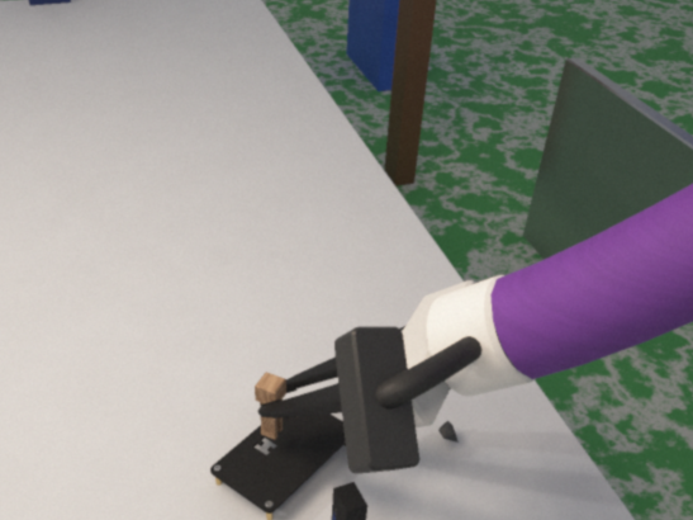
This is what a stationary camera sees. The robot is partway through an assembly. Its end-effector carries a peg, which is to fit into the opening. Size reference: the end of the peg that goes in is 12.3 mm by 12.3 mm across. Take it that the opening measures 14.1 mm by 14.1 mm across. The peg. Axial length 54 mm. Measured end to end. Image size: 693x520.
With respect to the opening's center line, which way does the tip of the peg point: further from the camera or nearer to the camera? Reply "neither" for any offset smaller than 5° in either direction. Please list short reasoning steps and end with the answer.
If it were straight, the peg would be seen about 42° from end-on
It's seen about 42° from end-on
Its upper end leans 42 - 42 = 0°
So: neither
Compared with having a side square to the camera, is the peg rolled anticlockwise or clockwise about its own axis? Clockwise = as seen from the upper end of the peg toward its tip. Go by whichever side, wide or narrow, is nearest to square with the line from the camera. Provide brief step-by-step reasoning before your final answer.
Across its tip, its midline runs from (265, 429) to (278, 434)
Square to the camera, that would run from (264, 432) to (279, 431)
So it's rolled about 30° clockwise
So: Clockwise
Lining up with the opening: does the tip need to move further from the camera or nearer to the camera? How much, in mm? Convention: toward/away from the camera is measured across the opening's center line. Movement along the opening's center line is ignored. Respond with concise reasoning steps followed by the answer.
Tip at (272, 431), opening at (265, 445)
Gap along the axis ≈ 18.4 mm
Pushed straight in, it lands at (272, 447)
Its miss has a component of 2.5 px nearer to the camera
Scale that way ≈ 0.95 px/mm
Offset = 2.5 / 0.95 = 2.6 mm
So: 2.6 mm further
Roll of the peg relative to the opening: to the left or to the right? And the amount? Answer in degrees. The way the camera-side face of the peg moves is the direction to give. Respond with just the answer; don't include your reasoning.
13° right
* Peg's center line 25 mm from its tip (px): (271, 409)
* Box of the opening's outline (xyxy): [254, 436, 276, 454]
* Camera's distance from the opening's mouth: 59.8 cm
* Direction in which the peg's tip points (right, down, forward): [0.00, 0.74, 0.67]
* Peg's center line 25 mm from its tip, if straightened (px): (271, 409)
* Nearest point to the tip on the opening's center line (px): (265, 429)
